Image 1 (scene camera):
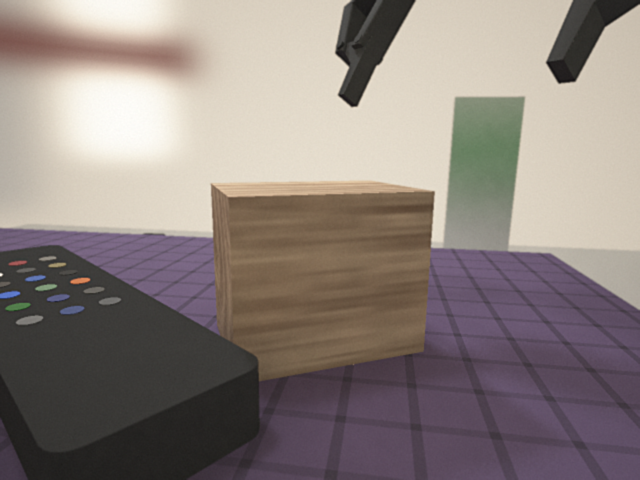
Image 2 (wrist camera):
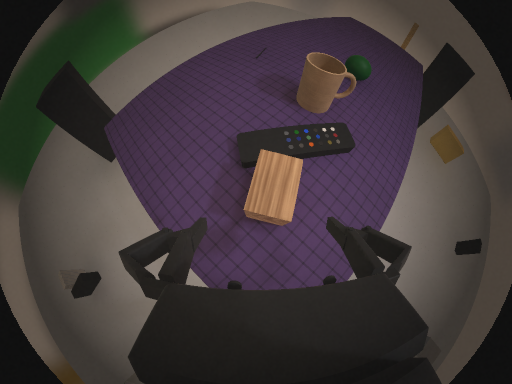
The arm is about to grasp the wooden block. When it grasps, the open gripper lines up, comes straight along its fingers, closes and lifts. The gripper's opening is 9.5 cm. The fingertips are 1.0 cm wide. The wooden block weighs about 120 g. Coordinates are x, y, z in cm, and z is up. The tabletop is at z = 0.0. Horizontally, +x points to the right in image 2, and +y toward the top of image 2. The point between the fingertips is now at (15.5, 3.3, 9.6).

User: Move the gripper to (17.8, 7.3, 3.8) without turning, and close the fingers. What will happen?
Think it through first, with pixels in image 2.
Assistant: Open fingertips: (242, 192) and (322, 193)
Their height above the table: 3.8 cm
Way in: clear.
The fingers overlap it by 2.8 cm from their tips.
Width at the pads: 5.0 cm
Once gripped, the pads press on it about 5° from head-on.
Weight: about 120 g
Center of mass: (272, 190)
The pads can hold that.
Answer: It's held firmly, and lifts cleanly.

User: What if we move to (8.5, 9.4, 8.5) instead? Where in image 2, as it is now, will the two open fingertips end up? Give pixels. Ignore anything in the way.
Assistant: (152, 162) and (241, 158)

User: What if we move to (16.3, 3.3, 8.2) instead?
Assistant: (220, 225) and (328, 224)

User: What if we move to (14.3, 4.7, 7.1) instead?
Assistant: (202, 211) and (303, 211)

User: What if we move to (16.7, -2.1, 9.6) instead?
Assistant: (222, 292) and (340, 285)
